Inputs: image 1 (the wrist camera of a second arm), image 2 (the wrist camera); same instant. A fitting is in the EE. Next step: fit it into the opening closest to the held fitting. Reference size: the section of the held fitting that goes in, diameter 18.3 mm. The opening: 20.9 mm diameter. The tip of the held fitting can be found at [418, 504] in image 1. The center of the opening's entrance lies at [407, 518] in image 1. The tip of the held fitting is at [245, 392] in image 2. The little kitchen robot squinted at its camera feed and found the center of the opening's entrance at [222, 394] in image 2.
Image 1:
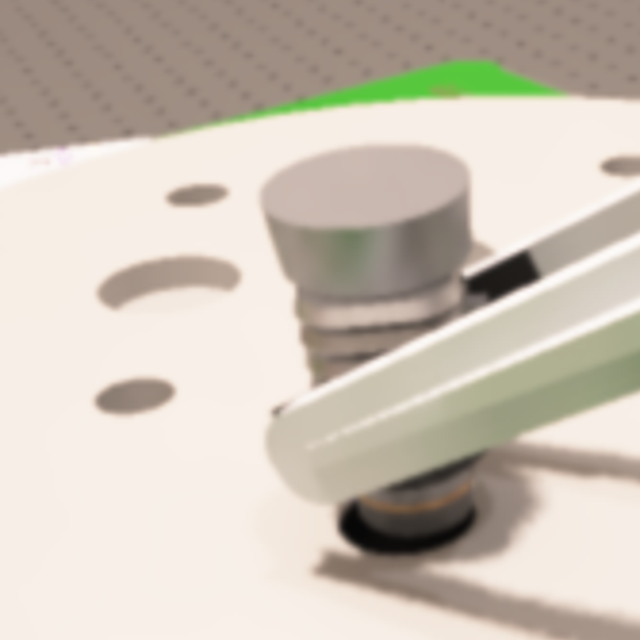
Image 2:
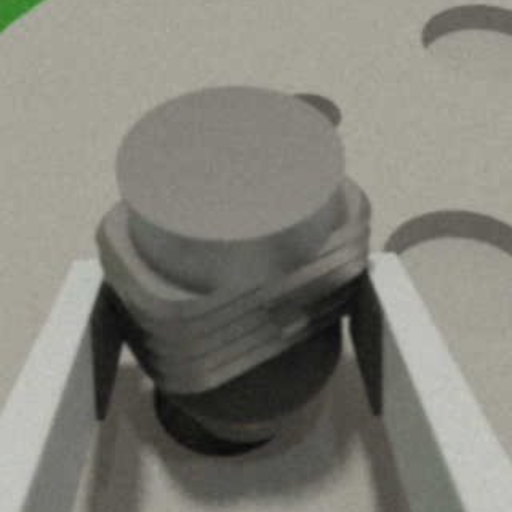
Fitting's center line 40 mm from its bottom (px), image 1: [376, 253]
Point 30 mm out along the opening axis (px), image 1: [380, 332]
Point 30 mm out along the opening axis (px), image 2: [219, 265]
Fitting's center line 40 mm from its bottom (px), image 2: [233, 210]
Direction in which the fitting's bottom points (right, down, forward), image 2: [0.07, 0.77, 0.64]
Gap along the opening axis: 0.5 mm
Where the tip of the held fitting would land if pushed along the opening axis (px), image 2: [245, 394]
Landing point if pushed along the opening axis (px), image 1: [419, 507]

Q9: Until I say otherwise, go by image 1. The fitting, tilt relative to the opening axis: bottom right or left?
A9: Right

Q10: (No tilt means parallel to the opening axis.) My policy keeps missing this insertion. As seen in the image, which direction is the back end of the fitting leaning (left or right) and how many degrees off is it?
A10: Left, 1.6 degrees

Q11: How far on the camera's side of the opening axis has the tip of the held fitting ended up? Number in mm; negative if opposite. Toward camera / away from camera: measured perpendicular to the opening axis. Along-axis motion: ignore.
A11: -3.0

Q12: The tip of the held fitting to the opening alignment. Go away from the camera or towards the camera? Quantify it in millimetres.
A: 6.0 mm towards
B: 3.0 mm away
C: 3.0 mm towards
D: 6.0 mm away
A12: C

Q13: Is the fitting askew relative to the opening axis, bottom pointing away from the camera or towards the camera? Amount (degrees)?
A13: Away, 1.7 deg

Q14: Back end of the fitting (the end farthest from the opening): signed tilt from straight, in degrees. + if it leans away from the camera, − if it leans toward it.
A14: -1.7°

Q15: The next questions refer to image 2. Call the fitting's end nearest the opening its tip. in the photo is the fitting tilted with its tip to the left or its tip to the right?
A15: right

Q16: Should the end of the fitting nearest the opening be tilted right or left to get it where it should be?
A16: left
